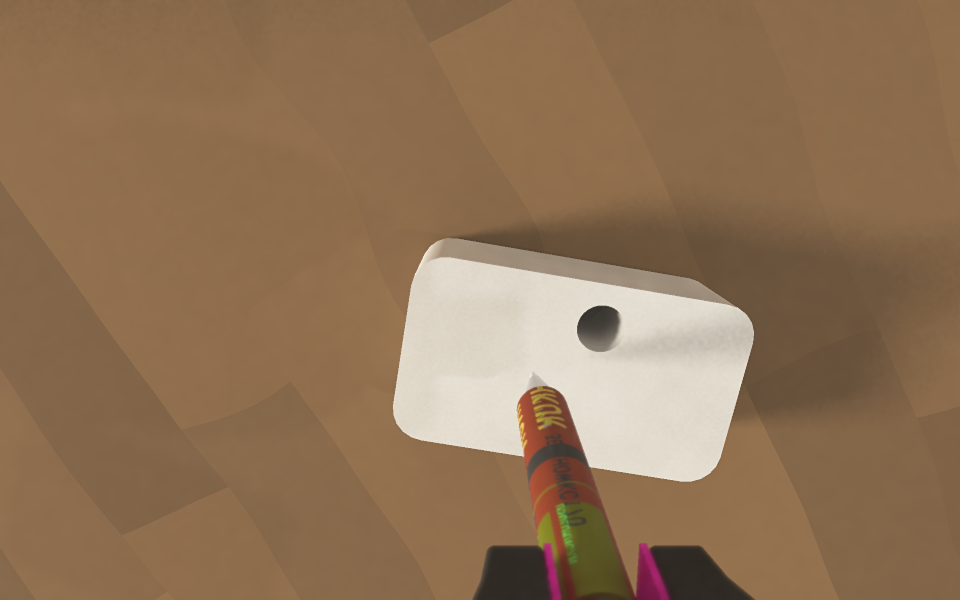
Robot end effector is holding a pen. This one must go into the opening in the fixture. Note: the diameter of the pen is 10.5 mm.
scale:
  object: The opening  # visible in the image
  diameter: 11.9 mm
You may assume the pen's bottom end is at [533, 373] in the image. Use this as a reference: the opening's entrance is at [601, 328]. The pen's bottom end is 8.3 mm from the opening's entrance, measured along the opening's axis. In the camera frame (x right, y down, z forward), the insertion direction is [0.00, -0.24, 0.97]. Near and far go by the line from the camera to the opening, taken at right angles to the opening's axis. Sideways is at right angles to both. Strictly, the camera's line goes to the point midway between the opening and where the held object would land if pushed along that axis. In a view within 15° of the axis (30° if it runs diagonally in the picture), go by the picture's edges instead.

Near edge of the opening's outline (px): [592, 307]
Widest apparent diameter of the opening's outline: 49 px
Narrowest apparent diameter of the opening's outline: 46 px
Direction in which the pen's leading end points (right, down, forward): [-0.01, -0.25, 0.97]
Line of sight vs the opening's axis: 19 degrees
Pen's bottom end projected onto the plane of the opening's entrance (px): [530, 362]
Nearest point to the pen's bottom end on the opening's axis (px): [607, 339]
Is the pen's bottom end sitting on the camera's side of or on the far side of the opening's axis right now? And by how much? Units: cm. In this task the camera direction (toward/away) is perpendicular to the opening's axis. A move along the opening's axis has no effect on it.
Far side, 0.12 cm
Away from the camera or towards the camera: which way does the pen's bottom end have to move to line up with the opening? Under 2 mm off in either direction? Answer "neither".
neither
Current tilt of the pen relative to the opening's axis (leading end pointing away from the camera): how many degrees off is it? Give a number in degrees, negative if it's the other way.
-1
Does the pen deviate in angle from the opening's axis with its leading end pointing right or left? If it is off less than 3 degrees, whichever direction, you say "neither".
neither
